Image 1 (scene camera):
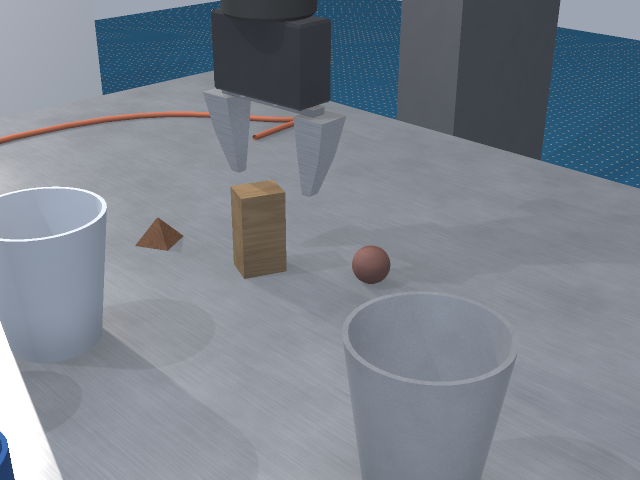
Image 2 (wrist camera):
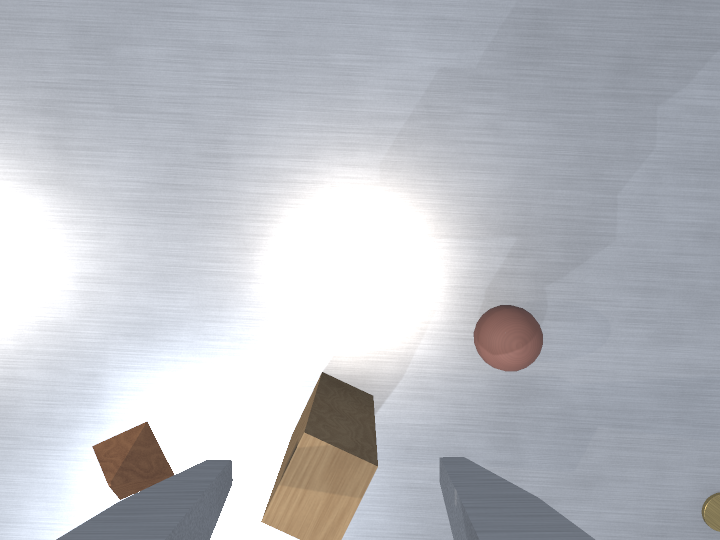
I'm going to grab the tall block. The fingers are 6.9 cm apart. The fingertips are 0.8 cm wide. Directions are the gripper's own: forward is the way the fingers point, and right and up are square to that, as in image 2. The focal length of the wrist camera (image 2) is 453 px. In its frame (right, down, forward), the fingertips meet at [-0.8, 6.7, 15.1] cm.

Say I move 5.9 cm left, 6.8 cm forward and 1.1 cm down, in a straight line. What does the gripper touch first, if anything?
The tall block
